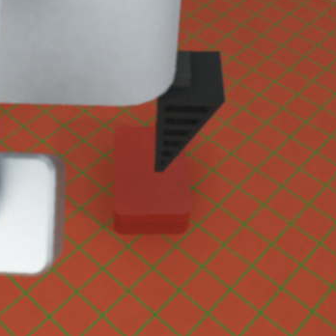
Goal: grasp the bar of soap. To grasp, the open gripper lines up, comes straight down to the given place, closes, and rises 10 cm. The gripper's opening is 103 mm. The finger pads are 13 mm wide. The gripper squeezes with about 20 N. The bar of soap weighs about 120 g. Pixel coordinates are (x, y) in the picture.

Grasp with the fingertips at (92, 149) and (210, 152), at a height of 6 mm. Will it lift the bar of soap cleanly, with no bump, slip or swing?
Yes
